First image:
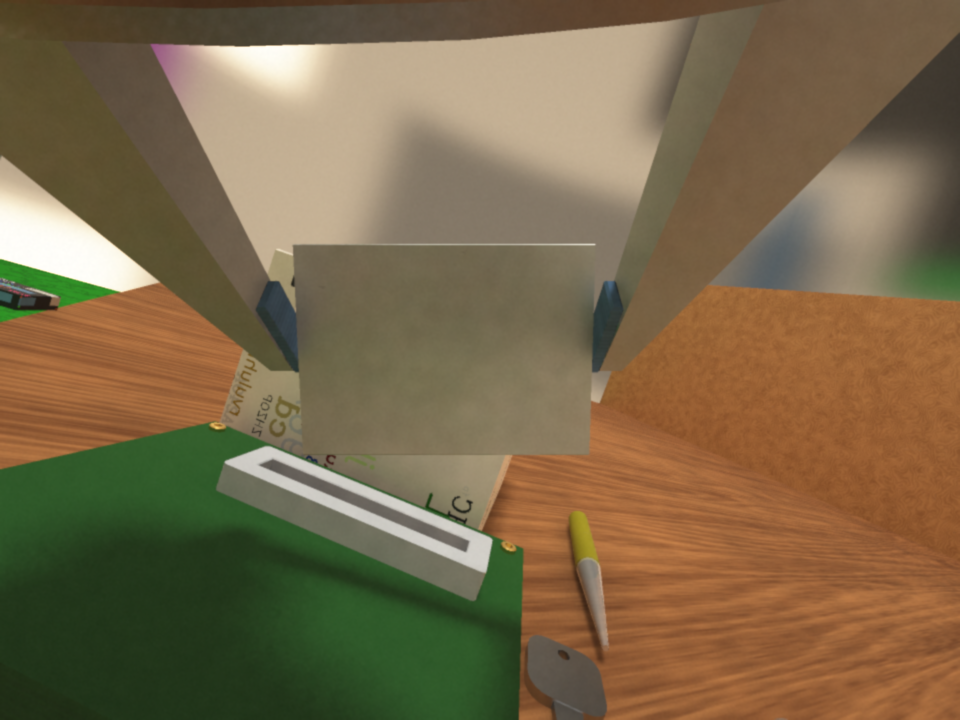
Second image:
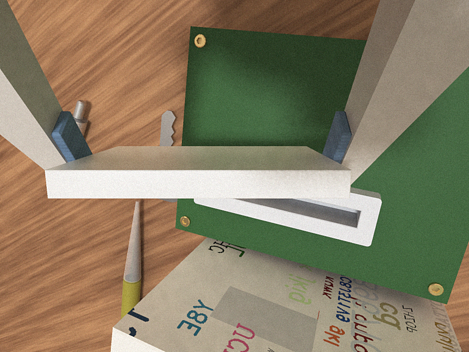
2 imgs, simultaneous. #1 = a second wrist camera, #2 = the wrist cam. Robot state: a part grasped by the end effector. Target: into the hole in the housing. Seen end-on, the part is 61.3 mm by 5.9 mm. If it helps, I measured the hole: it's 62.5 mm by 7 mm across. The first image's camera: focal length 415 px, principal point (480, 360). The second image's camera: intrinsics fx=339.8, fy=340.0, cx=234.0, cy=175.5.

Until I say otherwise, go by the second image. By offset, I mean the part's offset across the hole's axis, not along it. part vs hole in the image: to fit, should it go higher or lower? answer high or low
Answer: low

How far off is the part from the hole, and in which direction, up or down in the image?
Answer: 22.9 mm up

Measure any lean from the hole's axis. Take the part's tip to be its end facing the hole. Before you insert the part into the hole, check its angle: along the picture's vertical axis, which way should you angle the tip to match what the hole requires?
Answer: Up

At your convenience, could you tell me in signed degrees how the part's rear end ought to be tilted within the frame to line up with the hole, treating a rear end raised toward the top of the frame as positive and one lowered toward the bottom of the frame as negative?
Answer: -3°

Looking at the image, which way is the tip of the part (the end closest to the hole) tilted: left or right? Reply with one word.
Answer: left

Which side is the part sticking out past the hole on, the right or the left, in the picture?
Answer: left

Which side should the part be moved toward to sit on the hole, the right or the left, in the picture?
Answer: right

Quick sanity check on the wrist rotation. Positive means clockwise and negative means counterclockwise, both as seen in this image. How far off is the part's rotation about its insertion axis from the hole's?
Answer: -8°

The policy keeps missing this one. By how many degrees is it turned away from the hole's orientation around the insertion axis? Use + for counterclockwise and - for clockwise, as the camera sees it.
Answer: 8°

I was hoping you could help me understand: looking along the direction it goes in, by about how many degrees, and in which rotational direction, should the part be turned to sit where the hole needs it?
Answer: 8° clockwise
